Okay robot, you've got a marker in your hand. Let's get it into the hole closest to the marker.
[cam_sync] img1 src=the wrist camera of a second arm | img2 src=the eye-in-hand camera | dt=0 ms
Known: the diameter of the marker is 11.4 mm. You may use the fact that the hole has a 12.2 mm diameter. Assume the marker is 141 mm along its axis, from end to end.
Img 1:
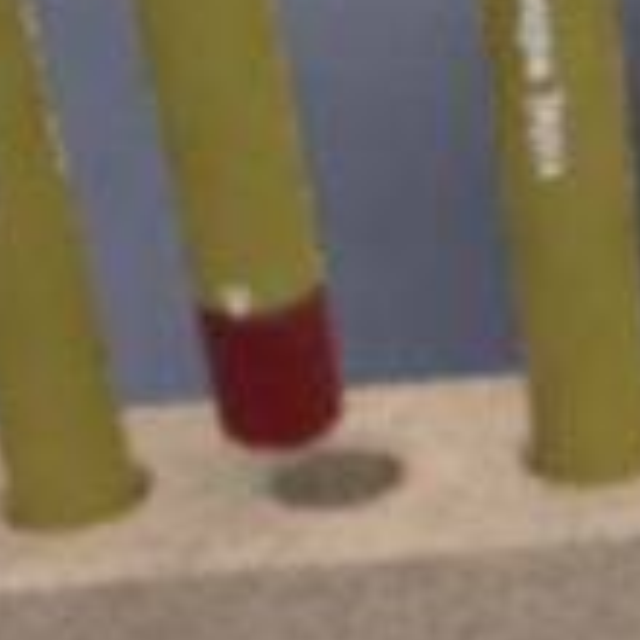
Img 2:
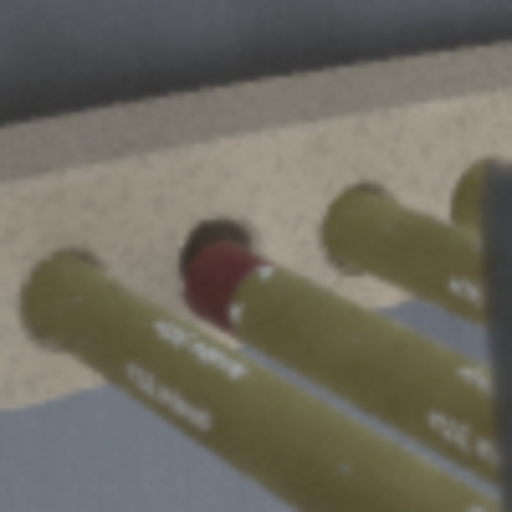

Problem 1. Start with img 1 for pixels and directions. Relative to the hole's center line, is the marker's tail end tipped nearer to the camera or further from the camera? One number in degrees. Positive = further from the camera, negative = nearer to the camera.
0

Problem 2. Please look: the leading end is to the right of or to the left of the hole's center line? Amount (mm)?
left, 3.8 mm

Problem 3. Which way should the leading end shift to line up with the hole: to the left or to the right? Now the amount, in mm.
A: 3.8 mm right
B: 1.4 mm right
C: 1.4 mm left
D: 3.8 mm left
A
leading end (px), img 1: (284, 426)
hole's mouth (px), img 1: (335, 469)
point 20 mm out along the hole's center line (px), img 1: (299, 268)
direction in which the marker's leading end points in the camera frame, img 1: [0.07, 0.81, 0.58]
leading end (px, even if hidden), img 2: (215, 279)
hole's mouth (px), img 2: (220, 262)
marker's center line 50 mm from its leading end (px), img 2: (434, 395)
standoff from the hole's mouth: 5.0 mm
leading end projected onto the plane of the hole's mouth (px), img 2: (197, 270)
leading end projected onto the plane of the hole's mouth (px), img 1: (293, 475)
